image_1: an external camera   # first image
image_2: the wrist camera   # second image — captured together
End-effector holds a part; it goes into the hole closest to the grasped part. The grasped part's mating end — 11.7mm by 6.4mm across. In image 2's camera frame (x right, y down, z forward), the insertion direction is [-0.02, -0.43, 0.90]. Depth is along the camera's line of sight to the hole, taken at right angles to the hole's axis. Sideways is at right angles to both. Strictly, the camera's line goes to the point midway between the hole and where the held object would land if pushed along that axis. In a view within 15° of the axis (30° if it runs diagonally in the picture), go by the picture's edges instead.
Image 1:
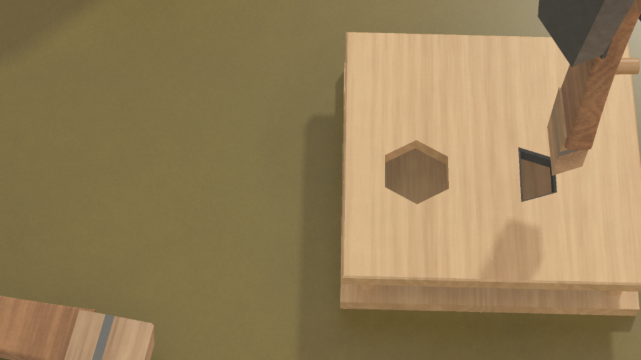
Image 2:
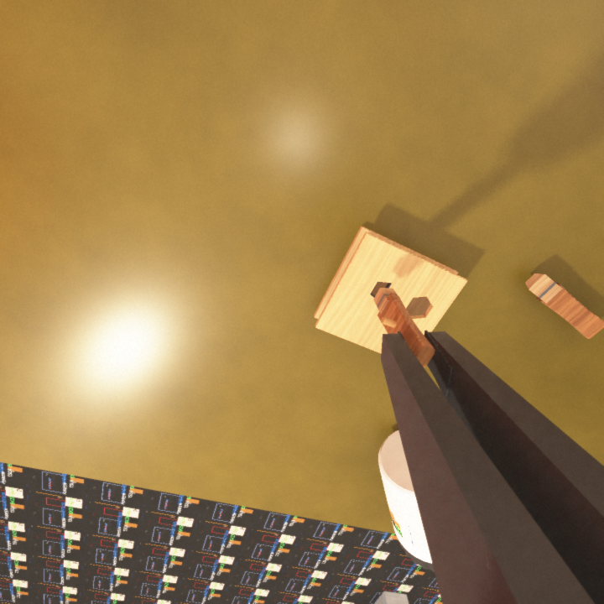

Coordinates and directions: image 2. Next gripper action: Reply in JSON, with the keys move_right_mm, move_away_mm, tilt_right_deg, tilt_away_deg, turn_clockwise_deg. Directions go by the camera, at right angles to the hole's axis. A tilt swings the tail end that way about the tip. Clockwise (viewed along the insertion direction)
{"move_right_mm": 0.3, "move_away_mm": 4.0, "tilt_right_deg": 0, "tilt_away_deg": 0, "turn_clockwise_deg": 2}
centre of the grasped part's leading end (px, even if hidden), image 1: [564, 152]
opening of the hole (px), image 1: [537, 174]
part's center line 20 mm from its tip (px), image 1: [581, 102]
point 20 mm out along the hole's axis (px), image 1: [552, 128]
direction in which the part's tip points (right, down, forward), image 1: [0.00, 0.47, 0.88]
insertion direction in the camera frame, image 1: [-0.01, 0.47, 0.88]
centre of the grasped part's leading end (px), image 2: [381, 295]
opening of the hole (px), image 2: [379, 290]
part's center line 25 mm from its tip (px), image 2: [394, 317]
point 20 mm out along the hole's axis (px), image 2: [388, 306]
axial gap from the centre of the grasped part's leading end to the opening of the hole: 13.8 mm
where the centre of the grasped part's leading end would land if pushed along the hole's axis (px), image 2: [376, 285]
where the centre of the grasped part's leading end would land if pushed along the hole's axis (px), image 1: [554, 183]
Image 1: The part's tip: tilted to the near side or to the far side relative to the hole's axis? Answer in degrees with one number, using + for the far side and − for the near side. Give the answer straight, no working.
0
